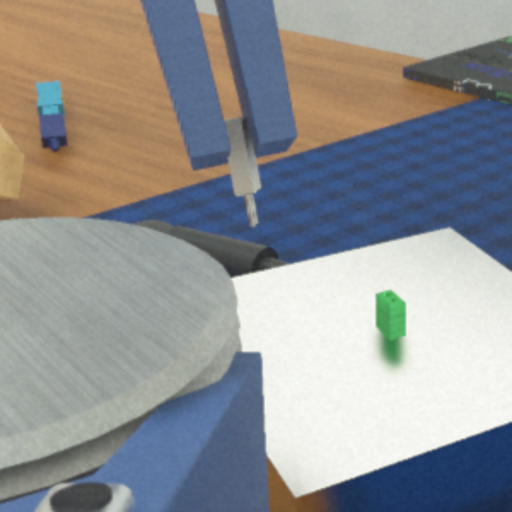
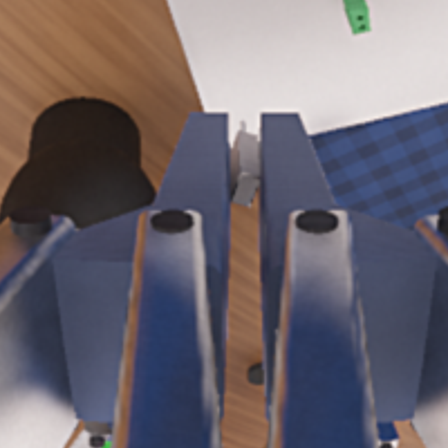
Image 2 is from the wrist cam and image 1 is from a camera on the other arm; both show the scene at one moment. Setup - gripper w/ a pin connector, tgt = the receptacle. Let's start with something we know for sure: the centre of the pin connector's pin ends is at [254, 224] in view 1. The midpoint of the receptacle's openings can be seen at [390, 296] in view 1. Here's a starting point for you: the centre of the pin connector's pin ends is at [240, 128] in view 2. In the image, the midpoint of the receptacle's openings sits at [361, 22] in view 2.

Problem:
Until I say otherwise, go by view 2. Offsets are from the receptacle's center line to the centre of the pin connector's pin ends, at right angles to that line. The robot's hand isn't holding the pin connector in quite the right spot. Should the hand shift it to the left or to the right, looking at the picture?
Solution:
It should shift it to the right.

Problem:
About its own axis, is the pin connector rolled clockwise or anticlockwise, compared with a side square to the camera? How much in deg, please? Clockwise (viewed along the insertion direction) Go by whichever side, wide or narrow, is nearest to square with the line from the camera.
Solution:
Unclear from this view: somewhere between 55 deg clockwise and 15 deg clockwise. I'd look again from closer, or from another side.

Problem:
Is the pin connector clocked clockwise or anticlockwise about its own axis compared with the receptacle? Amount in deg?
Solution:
Can't tell exactly from this view: somewhere between 35 deg clockwise and 2 deg anticlockwise. I'd look again from closer, or from another side.

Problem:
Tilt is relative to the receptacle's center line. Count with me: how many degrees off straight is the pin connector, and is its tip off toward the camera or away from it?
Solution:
16 degrees, away from the camera.

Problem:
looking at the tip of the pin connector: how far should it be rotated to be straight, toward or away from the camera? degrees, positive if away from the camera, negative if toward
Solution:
-16°

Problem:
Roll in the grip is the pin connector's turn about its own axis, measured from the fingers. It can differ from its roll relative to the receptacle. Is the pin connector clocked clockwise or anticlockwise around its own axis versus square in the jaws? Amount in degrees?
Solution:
Hard to tell from this view: somewhere between 25 deg clockwise and 11 deg anticlockwise. A closer look or another angle would help.

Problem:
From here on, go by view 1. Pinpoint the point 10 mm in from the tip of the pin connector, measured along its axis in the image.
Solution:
[244, 170]

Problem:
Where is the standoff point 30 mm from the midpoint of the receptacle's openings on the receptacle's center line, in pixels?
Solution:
[388, 160]

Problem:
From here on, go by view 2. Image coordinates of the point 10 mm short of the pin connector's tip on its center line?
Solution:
[243, 158]

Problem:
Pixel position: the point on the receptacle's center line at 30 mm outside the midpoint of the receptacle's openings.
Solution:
[400, 129]

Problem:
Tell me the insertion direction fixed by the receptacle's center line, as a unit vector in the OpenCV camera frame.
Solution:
[-0.11, -0.63, 0.77]

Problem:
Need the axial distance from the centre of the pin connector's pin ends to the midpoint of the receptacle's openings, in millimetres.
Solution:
22.0 mm

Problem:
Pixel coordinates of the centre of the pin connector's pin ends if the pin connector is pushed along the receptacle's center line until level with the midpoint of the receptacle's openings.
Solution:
[228, 49]

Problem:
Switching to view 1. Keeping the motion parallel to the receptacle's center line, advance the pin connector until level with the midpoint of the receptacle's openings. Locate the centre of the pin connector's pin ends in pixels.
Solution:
[262, 327]

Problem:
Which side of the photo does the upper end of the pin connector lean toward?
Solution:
The left.

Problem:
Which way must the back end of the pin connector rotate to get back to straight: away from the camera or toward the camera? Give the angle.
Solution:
Toward the camera, 15°
